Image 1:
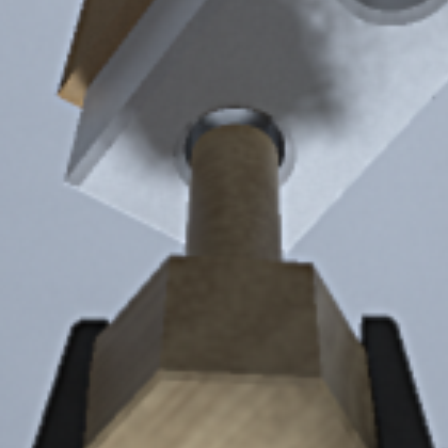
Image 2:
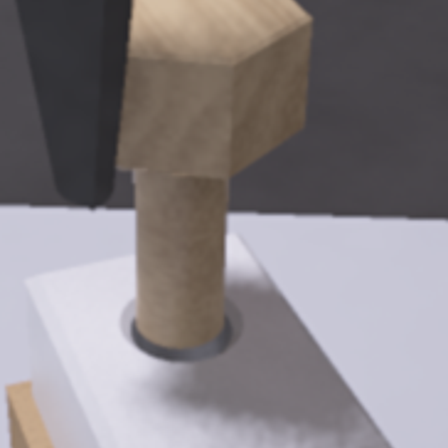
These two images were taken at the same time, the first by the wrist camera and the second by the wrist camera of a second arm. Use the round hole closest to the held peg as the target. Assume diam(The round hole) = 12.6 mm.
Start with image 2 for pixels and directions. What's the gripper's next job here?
It's lined up and straight, so guide it straight in.
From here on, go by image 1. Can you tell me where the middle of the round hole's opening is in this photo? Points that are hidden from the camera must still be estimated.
(234, 156)
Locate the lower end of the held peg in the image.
(234, 158)
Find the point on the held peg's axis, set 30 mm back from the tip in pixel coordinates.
(231, 360)
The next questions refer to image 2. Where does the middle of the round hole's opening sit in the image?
(181, 321)
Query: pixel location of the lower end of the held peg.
(179, 320)
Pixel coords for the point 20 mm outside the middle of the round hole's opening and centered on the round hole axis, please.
(183, 182)
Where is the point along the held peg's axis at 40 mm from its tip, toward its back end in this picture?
(184, 18)
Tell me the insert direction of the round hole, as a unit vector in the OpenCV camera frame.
[0.01, 0.83, 0.56]
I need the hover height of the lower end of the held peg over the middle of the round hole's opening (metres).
0.000 m
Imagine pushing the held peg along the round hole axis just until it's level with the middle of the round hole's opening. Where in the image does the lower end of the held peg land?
(179, 321)
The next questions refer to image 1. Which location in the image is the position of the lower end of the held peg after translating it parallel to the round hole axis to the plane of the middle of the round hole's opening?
(234, 157)
